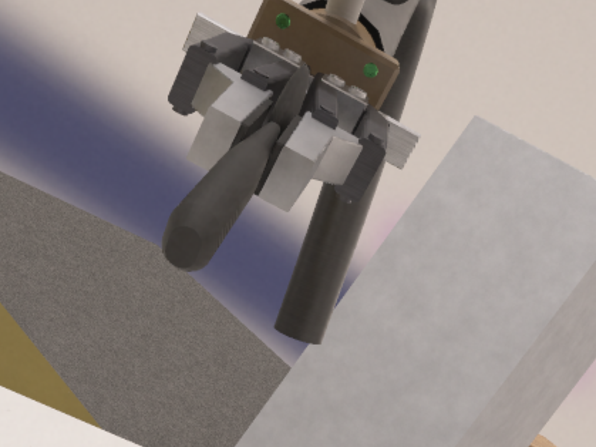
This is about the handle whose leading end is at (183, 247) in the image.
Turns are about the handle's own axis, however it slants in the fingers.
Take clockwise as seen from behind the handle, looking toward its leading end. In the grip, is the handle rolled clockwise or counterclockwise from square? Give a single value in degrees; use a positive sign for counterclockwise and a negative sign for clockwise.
-5

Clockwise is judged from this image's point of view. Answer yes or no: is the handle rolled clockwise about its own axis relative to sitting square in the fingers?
no
